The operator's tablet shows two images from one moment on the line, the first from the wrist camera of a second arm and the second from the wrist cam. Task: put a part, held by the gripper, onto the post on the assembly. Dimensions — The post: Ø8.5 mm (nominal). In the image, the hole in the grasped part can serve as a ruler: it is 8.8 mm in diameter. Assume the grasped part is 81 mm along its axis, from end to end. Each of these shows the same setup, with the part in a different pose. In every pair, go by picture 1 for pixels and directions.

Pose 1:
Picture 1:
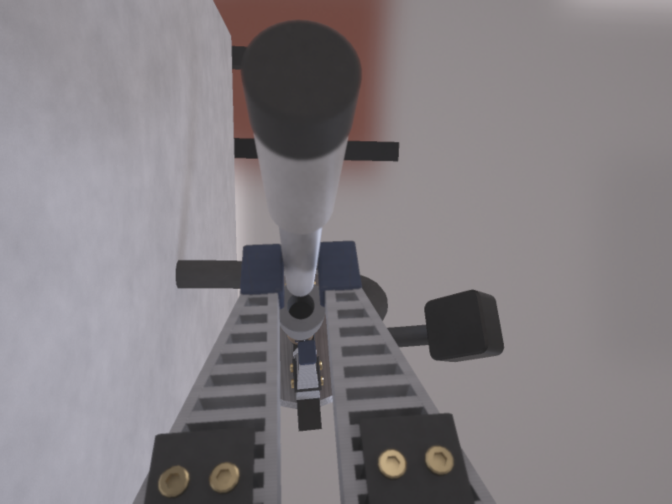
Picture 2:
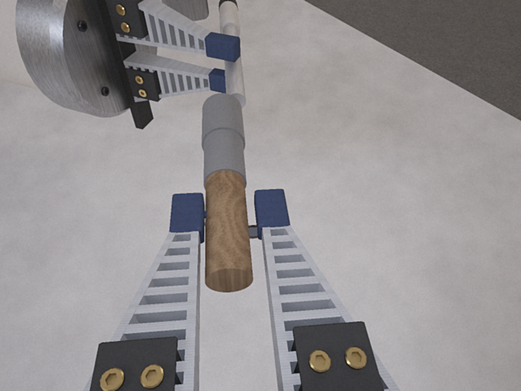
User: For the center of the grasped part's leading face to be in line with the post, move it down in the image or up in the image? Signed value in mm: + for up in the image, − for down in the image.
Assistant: 6.3
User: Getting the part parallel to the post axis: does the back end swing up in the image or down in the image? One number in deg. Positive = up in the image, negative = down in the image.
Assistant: 0
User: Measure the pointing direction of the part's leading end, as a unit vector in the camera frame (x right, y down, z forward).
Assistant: [0.08, -0.25, -0.96]

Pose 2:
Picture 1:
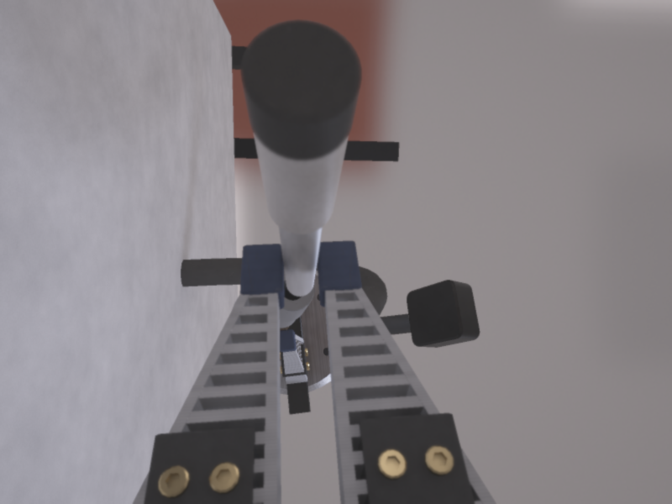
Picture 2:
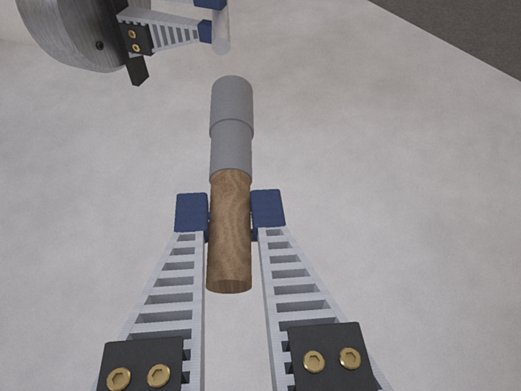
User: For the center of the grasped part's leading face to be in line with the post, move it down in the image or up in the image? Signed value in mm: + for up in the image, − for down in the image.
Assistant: -3.8
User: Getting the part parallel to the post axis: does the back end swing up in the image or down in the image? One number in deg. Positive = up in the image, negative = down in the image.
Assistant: 4
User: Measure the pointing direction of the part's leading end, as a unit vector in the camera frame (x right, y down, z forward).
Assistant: [0.21, -0.31, -0.93]

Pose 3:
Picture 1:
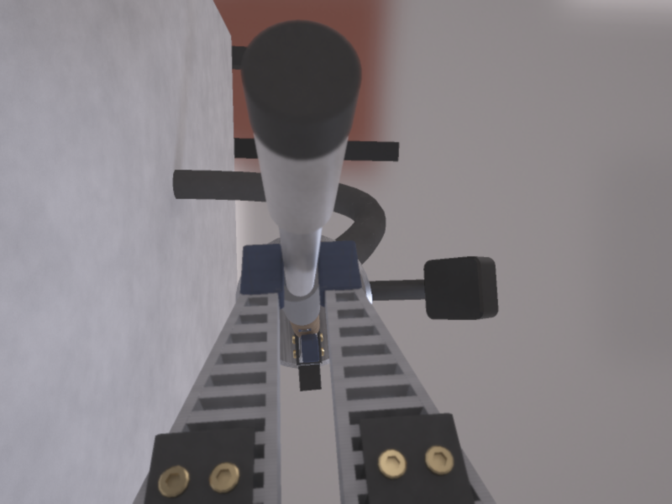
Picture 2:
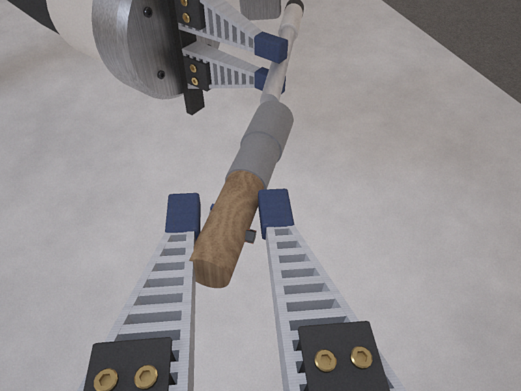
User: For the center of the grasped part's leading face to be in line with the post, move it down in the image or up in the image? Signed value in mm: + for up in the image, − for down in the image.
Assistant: -3.7
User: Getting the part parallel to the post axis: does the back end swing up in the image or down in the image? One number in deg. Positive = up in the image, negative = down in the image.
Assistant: 5
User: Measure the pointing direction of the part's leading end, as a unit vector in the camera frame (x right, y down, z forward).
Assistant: [0.02, -0.34, -0.94]

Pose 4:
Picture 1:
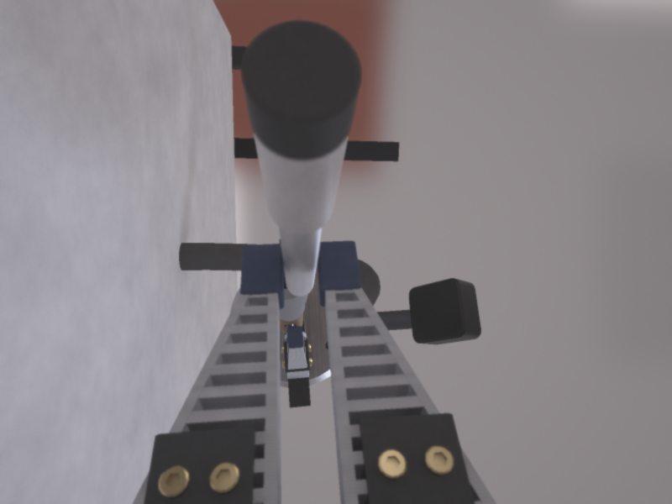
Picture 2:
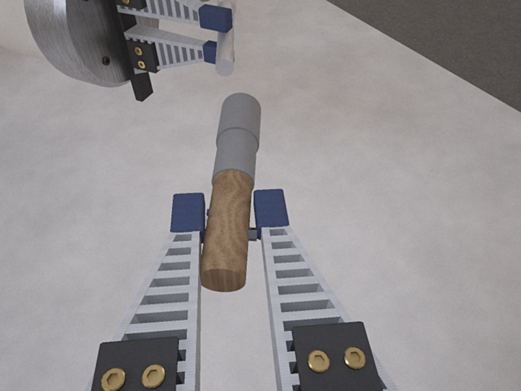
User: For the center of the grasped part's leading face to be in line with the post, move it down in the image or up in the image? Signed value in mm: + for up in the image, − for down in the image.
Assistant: -7.0
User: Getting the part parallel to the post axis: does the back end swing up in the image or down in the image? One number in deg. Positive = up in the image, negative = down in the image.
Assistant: 5
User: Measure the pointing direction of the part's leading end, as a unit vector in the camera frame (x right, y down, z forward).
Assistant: [0.08, -0.33, -0.94]
